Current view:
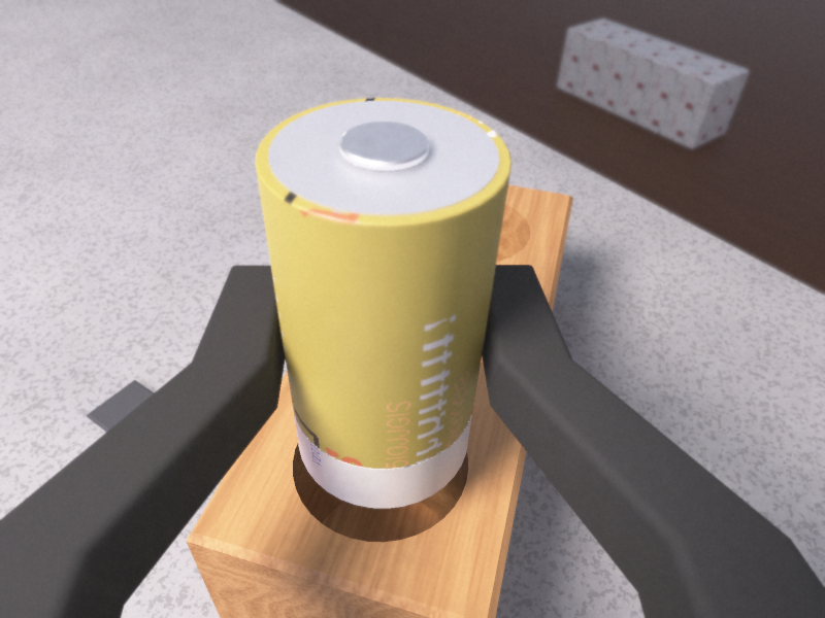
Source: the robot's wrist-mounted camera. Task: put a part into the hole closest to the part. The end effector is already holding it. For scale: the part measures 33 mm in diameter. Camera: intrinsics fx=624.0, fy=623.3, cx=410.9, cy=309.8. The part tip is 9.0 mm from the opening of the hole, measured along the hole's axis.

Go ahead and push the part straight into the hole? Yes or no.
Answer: Yes. It's lined up and straight, so push it straight in.
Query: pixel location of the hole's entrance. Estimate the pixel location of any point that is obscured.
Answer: (381, 459)
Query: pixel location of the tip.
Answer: (383, 433)
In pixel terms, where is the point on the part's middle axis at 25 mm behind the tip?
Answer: (384, 343)
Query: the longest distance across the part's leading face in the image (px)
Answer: 169 px
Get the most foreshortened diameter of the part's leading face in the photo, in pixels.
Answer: 139 px
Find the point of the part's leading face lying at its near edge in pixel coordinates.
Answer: (384, 509)
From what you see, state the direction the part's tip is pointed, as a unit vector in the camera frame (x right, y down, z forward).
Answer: [-0.03, 0.74, 0.68]
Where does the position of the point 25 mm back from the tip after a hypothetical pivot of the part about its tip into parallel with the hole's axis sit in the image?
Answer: (383, 343)
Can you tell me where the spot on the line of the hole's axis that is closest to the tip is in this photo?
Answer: (380, 432)
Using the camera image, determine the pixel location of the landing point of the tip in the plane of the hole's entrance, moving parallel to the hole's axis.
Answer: (383, 459)
